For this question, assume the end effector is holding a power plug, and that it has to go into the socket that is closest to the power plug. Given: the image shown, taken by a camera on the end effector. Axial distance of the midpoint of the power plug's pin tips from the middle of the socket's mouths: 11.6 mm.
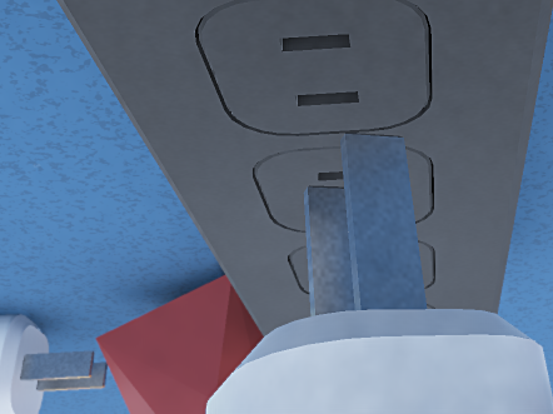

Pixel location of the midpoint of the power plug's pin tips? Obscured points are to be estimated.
(351, 163)

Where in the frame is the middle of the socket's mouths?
(321, 72)

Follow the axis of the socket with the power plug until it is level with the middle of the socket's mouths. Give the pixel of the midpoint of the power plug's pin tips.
(349, 67)

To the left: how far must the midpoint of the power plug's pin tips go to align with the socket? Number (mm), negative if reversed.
3.2

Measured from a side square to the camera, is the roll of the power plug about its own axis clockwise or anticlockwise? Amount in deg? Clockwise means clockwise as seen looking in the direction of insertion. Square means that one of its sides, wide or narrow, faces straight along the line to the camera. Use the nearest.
clockwise, 21.3°

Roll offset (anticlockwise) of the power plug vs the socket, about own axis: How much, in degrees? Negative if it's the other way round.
-23.8

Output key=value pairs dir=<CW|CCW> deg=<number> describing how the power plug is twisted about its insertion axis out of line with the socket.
dir=CW deg=23.8

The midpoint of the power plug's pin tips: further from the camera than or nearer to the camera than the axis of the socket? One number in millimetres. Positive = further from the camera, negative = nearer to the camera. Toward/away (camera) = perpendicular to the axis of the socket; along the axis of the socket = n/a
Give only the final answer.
-0.9

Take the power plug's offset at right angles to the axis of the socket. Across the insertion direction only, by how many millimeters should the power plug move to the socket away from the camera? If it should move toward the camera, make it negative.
+0.9 mm

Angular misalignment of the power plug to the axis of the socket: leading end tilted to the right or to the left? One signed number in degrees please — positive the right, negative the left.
-4.0

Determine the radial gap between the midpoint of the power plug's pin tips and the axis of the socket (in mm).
3.3 mm
